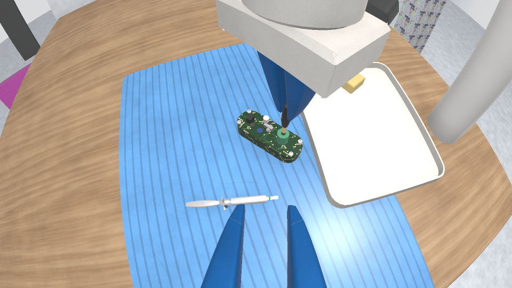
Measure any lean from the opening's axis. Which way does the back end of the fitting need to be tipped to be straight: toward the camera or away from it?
The back end needs to be tipped away from the camera.
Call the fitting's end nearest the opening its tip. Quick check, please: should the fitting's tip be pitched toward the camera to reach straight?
Yes
